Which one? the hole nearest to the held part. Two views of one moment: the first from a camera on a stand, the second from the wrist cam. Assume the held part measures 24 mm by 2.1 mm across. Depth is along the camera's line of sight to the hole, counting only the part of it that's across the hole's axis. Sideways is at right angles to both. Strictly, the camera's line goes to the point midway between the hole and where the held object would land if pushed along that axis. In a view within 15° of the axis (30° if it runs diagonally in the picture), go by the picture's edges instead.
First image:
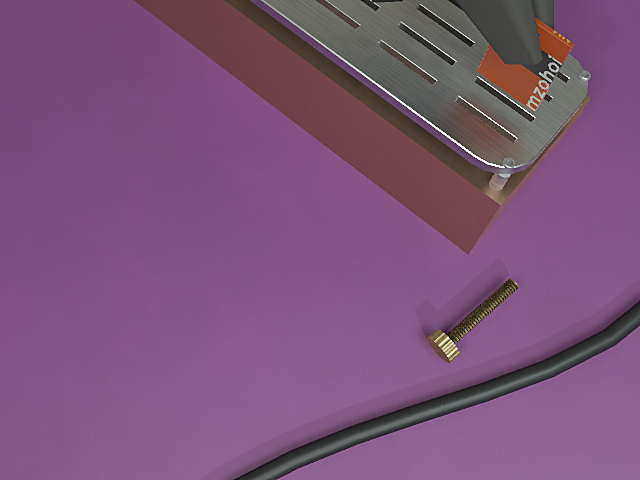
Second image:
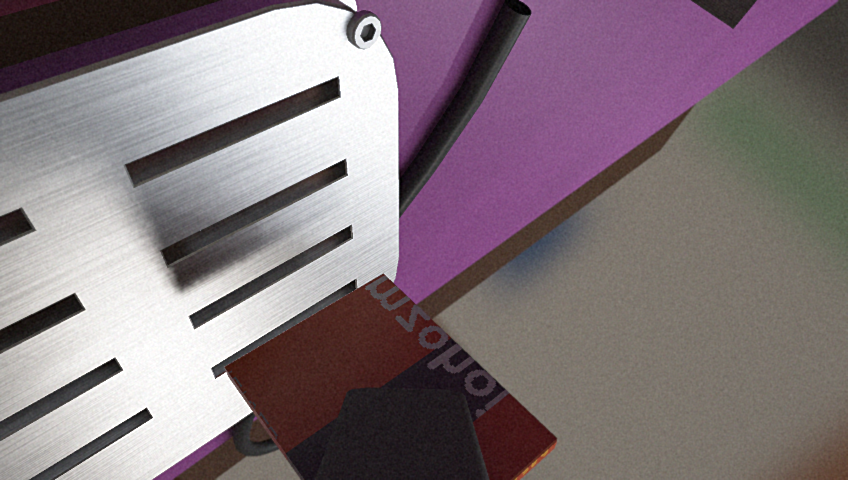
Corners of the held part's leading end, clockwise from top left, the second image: (223, 365), (382, 272), (383, 282), (227, 375)
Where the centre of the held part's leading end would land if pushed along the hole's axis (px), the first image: (499, 103)
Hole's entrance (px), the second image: (277, 274)
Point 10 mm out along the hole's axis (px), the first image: (513, 81)
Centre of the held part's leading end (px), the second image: (309, 320)
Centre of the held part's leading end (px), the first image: (506, 90)
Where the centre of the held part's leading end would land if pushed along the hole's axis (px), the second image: (279, 287)
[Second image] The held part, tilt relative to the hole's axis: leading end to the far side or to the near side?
Far side
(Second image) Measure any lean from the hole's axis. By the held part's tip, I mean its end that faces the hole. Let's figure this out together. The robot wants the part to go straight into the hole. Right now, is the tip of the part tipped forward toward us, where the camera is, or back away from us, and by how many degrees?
Back away from us, 2 degrees.
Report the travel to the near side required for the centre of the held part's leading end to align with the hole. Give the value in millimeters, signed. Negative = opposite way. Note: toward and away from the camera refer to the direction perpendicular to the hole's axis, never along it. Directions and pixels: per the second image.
2.5
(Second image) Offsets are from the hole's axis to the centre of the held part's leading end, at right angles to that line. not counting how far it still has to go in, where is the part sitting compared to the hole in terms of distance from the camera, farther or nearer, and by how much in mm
farther, 2.5 mm
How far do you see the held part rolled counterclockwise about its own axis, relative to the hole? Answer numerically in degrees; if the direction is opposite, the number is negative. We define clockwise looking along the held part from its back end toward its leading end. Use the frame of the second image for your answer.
-1
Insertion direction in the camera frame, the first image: [-0.15, 0.47, 0.87]
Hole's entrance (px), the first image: (504, 99)
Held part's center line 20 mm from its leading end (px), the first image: (527, 50)
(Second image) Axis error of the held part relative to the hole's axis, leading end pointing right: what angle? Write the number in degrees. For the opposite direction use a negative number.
0
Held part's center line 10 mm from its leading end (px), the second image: (354, 371)
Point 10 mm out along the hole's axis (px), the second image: (320, 320)
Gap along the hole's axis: 7.4 mm
